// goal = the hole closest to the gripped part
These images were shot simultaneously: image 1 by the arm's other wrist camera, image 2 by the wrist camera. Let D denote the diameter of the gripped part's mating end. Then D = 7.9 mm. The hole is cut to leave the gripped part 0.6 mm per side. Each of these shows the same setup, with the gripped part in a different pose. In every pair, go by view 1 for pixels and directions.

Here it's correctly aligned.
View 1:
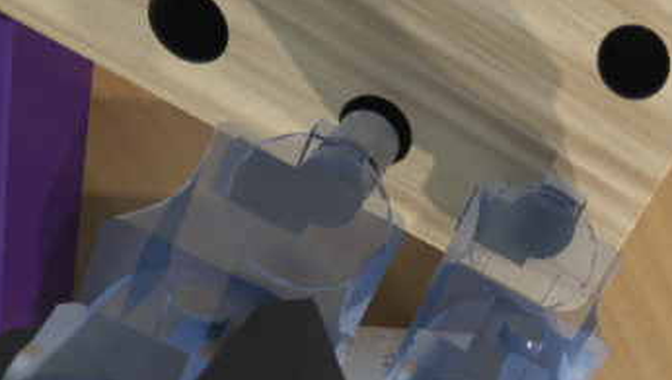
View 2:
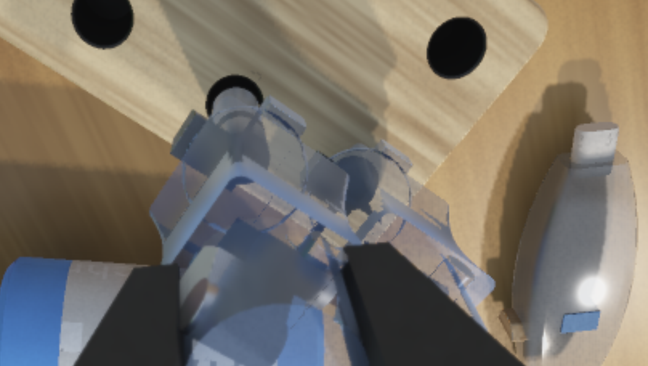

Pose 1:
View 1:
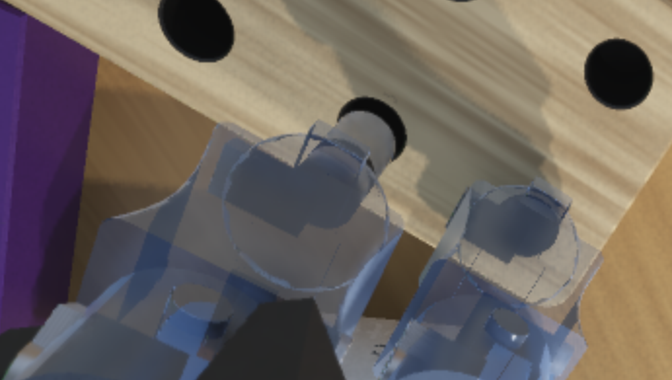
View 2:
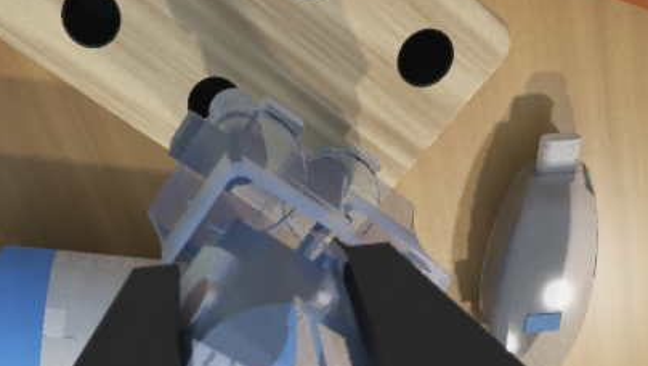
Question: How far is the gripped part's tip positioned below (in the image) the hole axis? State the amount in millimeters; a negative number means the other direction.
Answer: -2.4

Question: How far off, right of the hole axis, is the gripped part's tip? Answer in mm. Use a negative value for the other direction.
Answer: 2.6

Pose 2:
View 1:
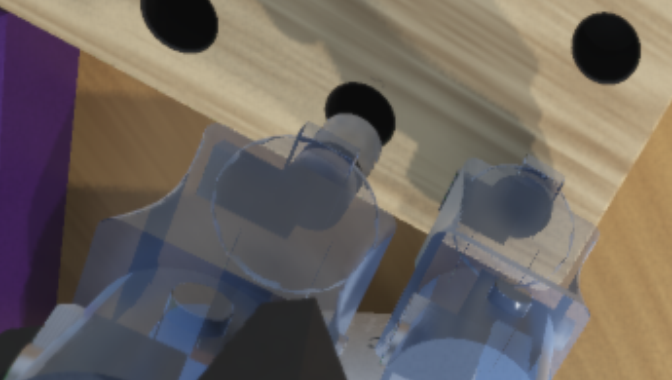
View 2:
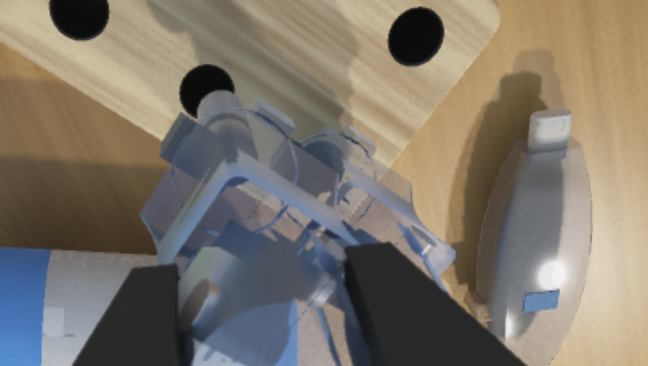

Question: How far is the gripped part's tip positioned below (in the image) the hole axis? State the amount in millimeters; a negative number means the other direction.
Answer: -0.1

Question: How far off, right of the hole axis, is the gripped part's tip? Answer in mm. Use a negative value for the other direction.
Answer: 1.6

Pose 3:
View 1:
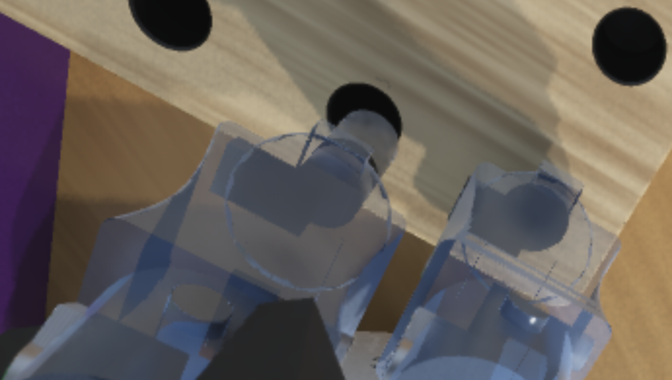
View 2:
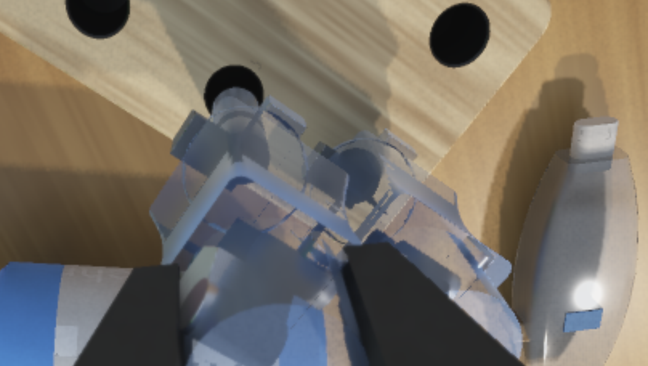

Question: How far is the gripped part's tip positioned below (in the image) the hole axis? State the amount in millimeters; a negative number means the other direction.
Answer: 2.4

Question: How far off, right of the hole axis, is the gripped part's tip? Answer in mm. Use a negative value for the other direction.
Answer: 0.3

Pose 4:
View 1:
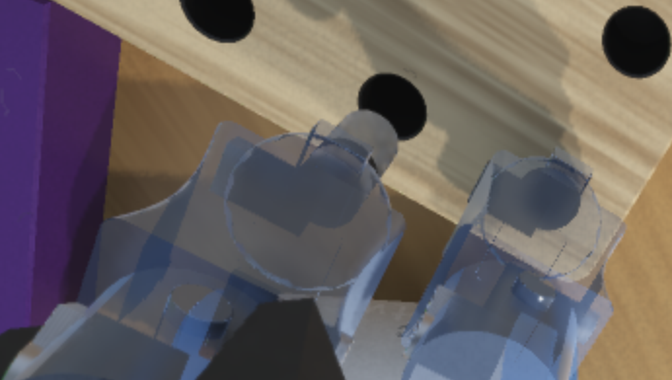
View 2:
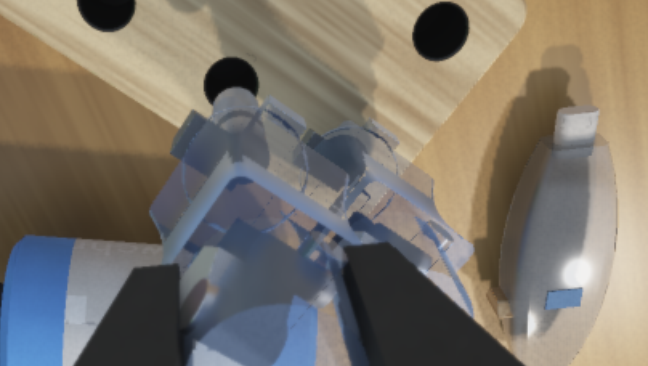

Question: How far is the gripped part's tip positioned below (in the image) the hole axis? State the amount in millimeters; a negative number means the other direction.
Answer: 0.1

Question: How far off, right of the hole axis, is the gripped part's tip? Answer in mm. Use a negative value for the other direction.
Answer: 0.1
